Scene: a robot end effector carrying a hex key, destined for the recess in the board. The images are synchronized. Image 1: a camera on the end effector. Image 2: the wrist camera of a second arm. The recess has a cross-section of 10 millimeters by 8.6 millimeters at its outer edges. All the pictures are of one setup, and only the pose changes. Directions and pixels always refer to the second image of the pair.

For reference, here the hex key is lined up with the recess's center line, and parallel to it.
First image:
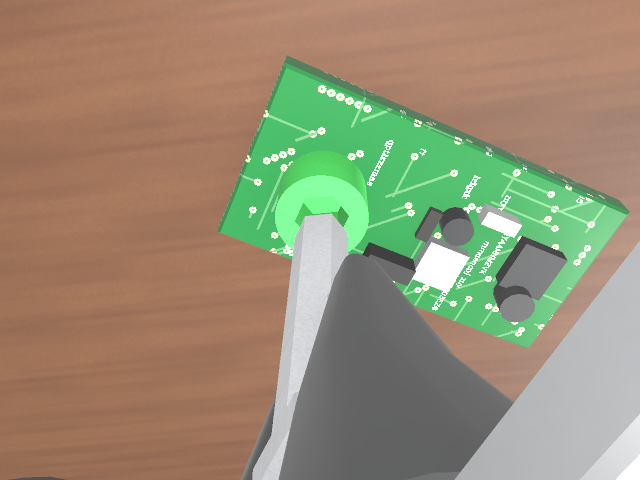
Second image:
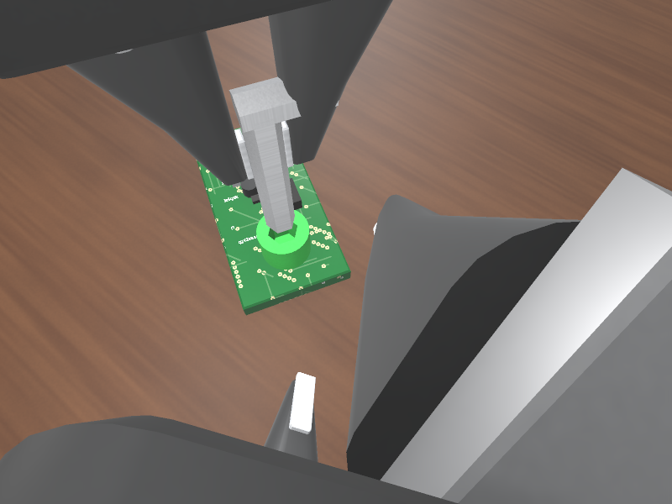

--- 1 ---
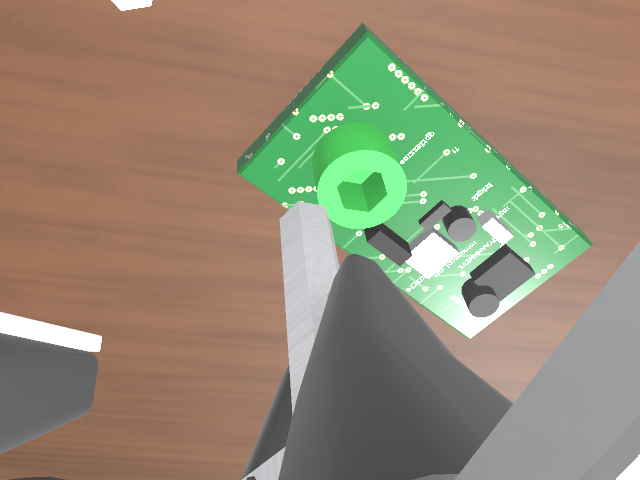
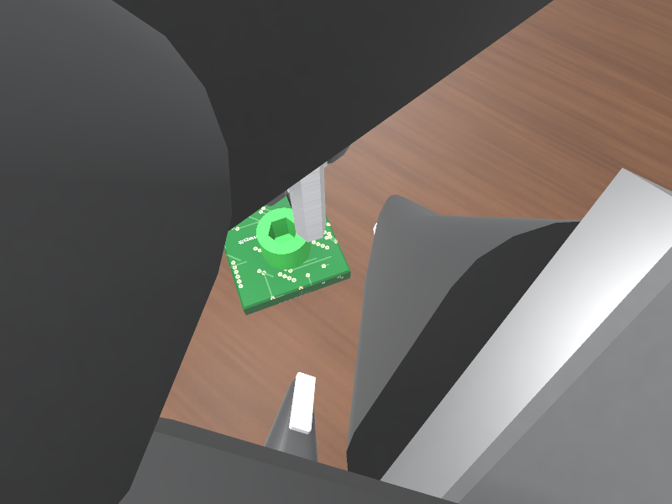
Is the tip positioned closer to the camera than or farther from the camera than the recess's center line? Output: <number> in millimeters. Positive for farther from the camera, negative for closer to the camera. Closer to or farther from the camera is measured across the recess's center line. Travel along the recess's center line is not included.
-7.5
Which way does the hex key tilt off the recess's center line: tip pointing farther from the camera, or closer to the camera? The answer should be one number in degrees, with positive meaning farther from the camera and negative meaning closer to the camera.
0
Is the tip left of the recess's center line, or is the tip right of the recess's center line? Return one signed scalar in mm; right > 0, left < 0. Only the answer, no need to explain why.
+8.6
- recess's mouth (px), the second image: [282, 230]
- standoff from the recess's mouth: 11.2 mm

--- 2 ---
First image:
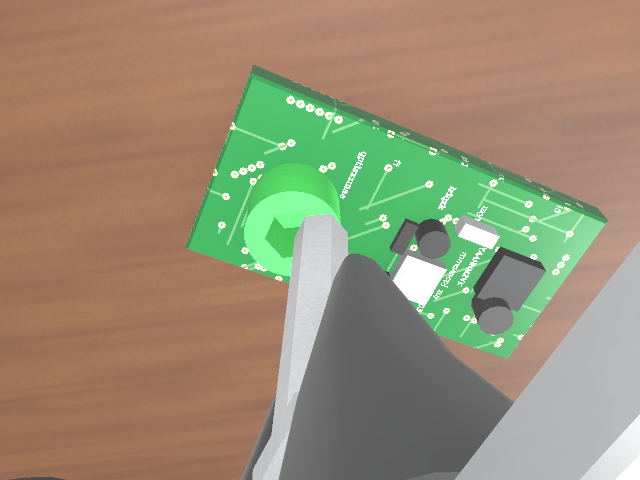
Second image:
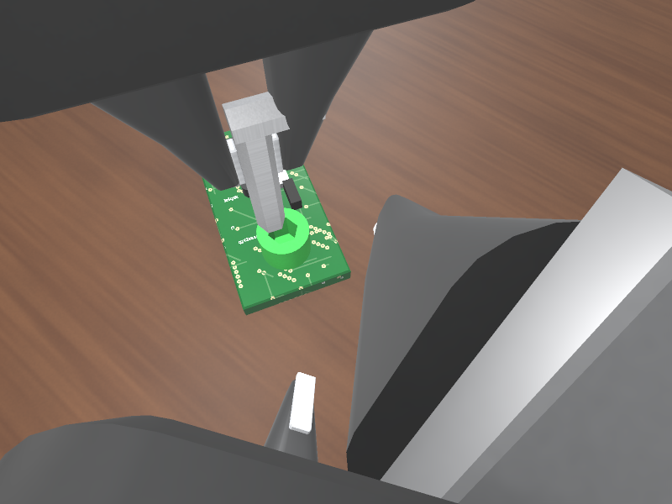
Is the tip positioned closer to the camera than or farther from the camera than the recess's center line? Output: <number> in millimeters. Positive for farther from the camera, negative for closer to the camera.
+4.0
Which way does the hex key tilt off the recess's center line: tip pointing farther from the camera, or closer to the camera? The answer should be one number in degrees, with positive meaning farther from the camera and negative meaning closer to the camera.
+2
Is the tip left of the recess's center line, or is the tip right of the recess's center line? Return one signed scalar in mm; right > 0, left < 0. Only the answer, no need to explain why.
-2.9
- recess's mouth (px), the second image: [282, 230]
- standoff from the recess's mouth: 0.3 mm
